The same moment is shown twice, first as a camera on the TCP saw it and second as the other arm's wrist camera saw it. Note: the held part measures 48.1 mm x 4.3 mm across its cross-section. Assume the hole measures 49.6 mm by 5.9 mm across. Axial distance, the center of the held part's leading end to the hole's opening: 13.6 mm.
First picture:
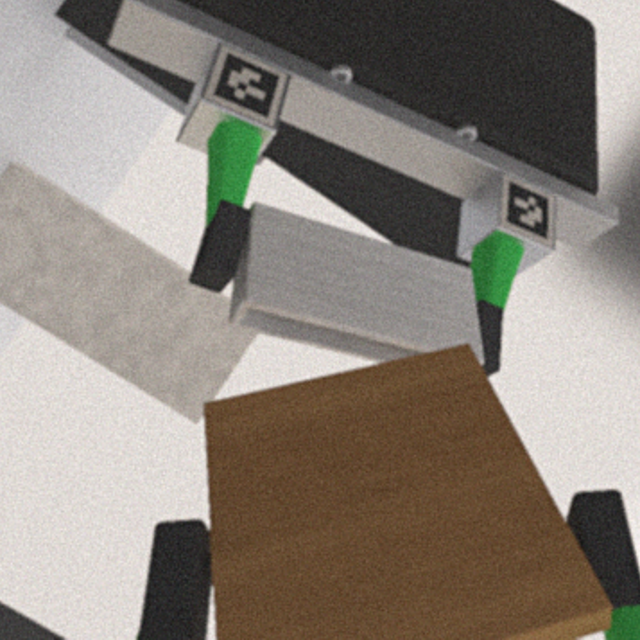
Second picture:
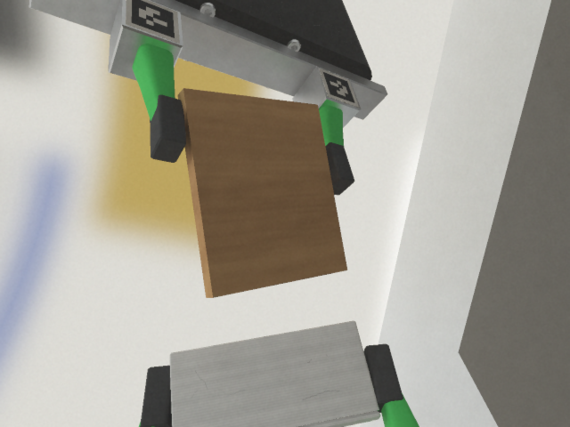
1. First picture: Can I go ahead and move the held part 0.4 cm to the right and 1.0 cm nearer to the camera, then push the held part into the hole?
Not yet. That move goes the wrong way. Swing the held part's back end 10 degrees to the left and 20 degrees further from the camera, pivoting on its leading end. Roll it 30 degrees clockwise, as seen from its back end. Move the held part 0.4 cm to the right and 1.0 cm further from the camera. Then slide it straight in.
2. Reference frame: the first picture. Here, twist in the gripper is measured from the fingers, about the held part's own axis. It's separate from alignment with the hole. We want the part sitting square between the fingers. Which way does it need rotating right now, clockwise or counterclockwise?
It needs rotating clockwise, by 2°.
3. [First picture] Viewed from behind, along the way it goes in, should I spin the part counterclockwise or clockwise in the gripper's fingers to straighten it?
clockwise
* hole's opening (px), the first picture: (362, 345)
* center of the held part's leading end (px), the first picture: (341, 380)
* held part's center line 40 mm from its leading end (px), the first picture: (394, 561)
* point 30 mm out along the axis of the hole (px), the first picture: (366, 491)
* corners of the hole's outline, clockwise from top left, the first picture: (249, 307), (474, 365), (460, 379), (238, 324)
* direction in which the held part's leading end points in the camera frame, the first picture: [-0.26, -0.44, 0.86]
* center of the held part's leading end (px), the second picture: (284, 282)
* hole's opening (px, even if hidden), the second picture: (265, 339)
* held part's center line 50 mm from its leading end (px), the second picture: (257, 120)
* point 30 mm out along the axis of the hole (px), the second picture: (250, 247)
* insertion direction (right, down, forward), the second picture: [0.18, 0.85, -0.49]
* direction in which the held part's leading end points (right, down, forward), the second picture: [0.16, 0.98, -0.11]
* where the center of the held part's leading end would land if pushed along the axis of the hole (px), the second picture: (292, 329)
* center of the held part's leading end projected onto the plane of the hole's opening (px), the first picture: (341, 317)
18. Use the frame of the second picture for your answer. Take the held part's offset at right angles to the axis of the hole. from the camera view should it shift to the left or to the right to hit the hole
to the left
